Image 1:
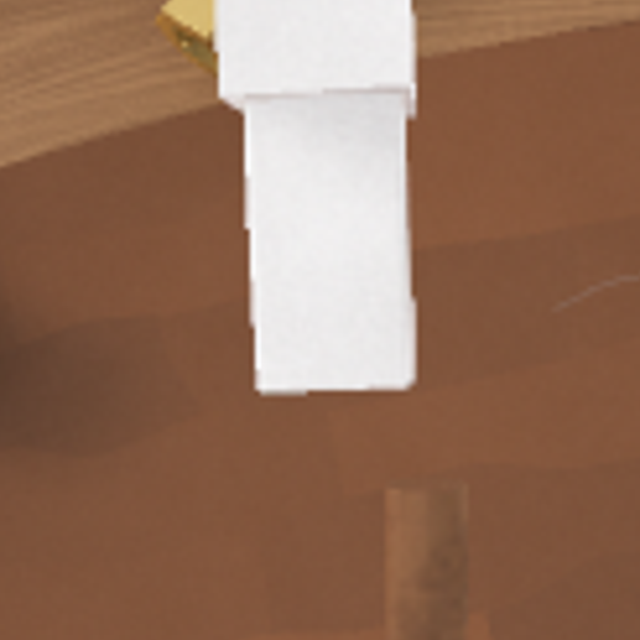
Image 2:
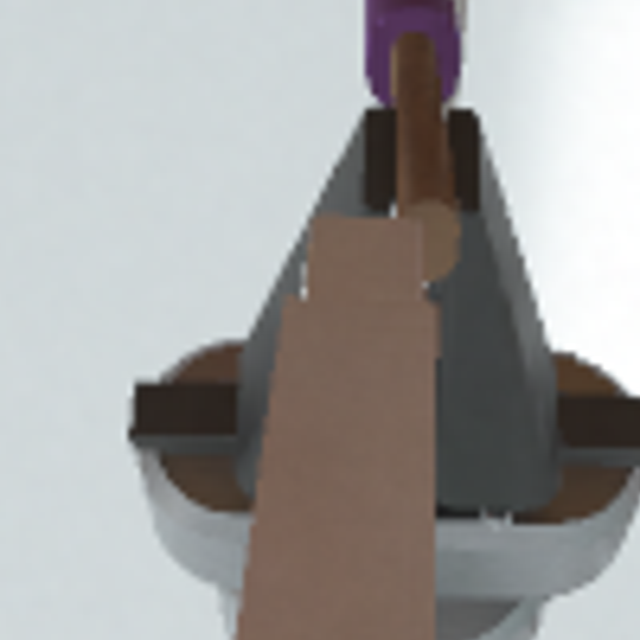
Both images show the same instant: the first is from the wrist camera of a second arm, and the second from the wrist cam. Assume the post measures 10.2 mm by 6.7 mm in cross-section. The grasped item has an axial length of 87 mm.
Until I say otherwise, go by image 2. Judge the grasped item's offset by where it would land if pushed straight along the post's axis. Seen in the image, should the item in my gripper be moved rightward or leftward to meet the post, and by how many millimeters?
Rightward, 7.0 mm
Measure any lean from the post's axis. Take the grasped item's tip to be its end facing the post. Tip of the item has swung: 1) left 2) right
2
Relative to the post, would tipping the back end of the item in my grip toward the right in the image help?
Yes
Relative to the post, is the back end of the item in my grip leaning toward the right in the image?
No
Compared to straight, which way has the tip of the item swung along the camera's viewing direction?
Toward the camera
